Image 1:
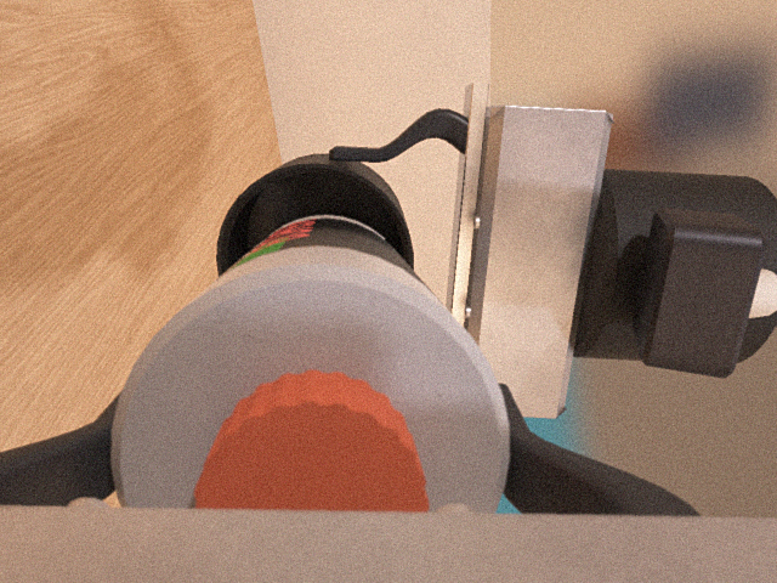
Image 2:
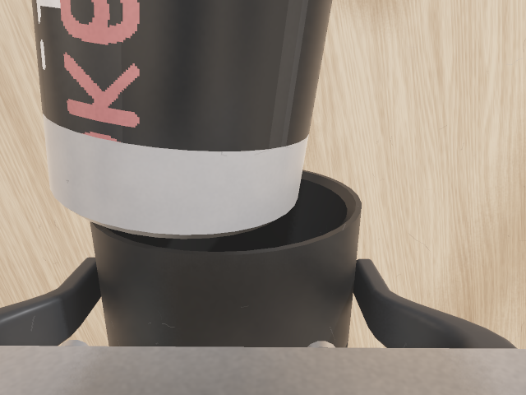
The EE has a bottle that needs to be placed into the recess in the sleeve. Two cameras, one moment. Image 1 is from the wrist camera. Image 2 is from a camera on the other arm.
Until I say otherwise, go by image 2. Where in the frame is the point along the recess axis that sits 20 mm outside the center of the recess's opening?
(226, 120)
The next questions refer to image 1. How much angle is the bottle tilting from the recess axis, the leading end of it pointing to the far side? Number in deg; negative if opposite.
+7.4
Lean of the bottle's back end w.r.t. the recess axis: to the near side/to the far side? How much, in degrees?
7.4° to the near side
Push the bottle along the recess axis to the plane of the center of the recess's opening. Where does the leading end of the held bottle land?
(327, 295)
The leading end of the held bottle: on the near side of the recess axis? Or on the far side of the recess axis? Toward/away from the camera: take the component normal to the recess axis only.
Far side
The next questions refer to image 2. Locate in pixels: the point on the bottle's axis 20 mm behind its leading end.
(185, 107)
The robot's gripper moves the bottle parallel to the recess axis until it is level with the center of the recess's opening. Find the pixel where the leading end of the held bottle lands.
(182, 199)
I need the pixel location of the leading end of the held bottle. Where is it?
(181, 185)
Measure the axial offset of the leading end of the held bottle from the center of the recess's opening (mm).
4.0
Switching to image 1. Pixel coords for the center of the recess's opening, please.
(315, 264)
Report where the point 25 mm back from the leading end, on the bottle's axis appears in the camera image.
(325, 315)
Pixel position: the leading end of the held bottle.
(326, 299)
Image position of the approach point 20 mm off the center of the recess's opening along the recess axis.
(309, 279)
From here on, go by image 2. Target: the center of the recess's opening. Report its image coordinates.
(228, 194)
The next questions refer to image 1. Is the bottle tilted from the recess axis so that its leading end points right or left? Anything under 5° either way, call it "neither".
neither
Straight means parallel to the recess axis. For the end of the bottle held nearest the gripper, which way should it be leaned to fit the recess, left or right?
left
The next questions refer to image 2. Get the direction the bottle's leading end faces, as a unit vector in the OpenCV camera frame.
[-0.12, 0.91, 0.39]
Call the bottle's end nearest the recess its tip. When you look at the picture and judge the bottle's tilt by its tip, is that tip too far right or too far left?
The tip is too far left.
